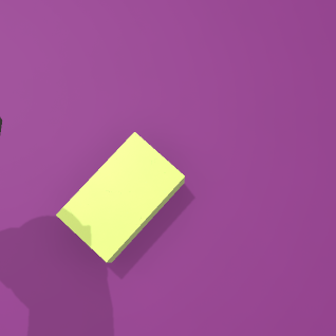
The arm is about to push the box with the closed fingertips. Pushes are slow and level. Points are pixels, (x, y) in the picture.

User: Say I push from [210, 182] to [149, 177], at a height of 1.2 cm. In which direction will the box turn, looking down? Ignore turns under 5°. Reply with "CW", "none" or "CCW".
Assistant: CCW
